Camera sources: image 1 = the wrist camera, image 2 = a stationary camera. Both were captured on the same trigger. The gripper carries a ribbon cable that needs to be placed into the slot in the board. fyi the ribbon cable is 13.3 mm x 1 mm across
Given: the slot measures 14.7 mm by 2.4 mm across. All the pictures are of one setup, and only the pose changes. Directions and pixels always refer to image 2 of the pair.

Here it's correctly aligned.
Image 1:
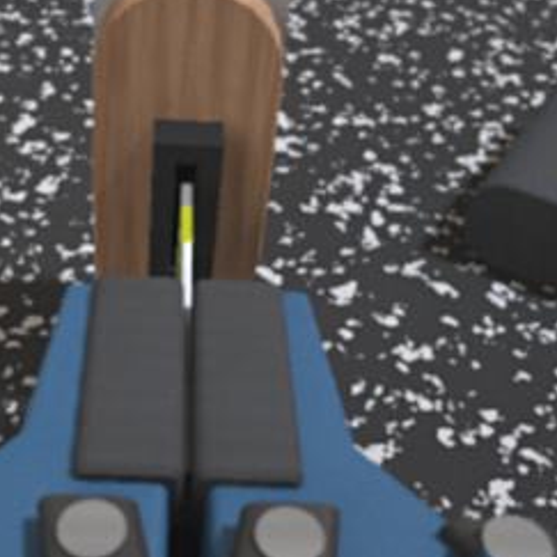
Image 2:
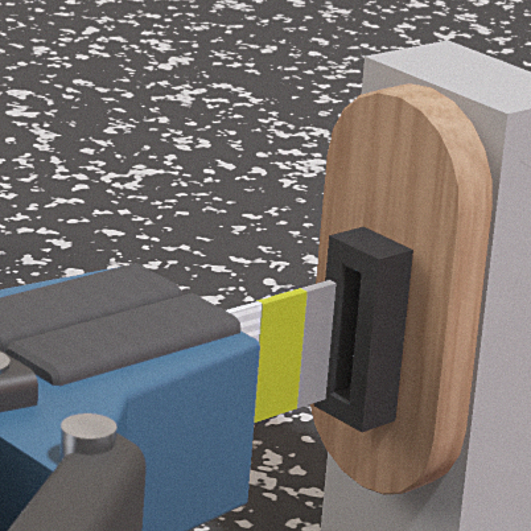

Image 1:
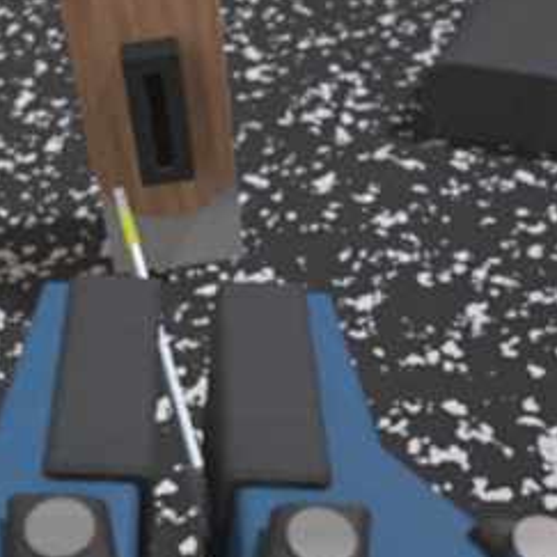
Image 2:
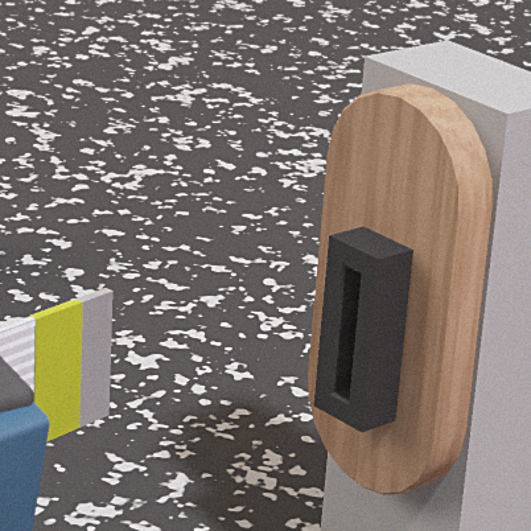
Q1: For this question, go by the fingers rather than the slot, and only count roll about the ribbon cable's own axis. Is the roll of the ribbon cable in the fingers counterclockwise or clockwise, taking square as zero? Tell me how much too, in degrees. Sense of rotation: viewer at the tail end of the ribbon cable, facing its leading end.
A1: counterclockwise, 11°
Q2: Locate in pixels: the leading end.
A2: (107, 352)
